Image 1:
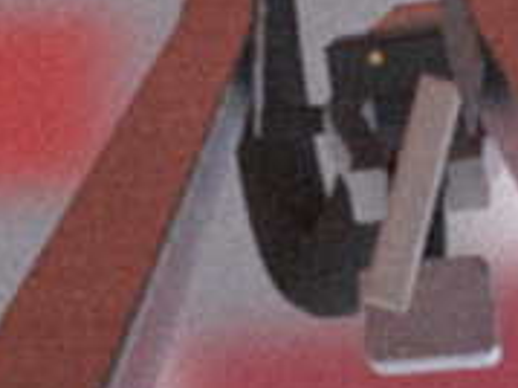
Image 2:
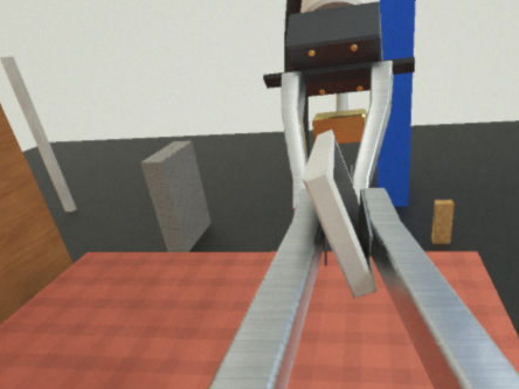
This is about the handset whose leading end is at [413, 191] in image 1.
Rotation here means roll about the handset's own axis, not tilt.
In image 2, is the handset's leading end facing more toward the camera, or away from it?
away
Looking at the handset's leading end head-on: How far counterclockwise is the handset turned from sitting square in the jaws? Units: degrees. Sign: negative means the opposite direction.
-22
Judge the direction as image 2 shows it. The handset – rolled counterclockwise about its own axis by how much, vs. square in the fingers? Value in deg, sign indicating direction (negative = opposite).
22
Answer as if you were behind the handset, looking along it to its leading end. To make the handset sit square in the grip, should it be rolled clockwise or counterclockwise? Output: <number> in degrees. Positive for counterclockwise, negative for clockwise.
-22
